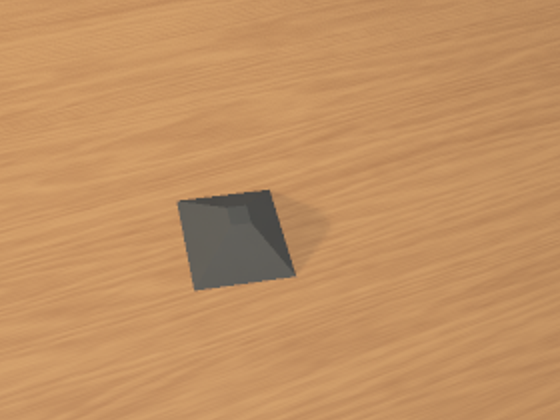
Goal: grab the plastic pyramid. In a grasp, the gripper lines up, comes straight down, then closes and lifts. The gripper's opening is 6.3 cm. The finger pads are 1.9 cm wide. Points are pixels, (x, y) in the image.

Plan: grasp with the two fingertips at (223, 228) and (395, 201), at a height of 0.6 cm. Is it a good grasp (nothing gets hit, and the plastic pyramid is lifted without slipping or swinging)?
No.
